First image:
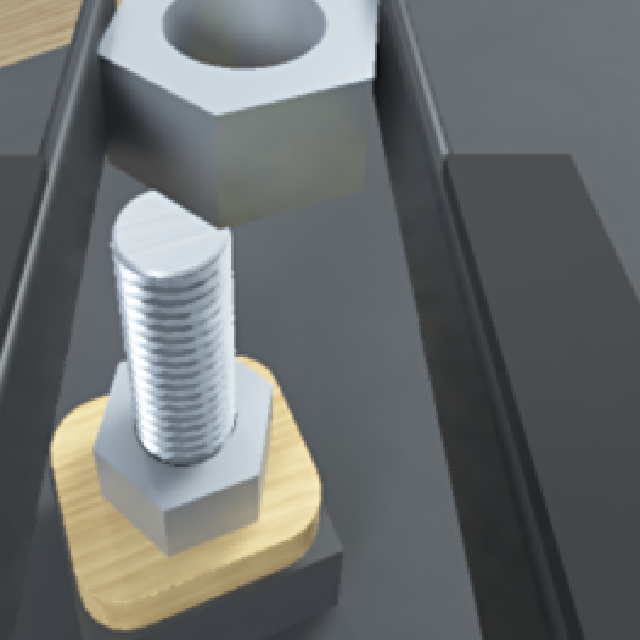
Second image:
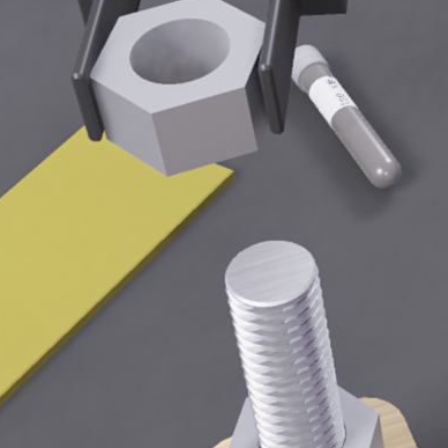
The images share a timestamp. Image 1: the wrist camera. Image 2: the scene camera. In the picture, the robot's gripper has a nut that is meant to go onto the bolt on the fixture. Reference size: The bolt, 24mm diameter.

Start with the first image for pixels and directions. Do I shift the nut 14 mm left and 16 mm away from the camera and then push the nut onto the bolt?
Not yet. Swing the nut's top 2° toward the camera, pivoting on its lower end. Then make that move, and guide it straight on.
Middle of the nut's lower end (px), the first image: (244, 129)
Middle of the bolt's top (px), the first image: (170, 227)
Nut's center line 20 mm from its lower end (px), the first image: (244, 23)
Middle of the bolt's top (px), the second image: (270, 271)
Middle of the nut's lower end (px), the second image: (195, 114)
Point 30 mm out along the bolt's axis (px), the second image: (252, 182)
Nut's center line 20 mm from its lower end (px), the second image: (180, 52)
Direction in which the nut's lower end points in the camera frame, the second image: [0.11, 0.76, 0.64]
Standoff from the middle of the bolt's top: 39 mm
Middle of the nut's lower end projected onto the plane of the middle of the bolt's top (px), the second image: (219, 230)
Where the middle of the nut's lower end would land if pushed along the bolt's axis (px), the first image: (246, 291)
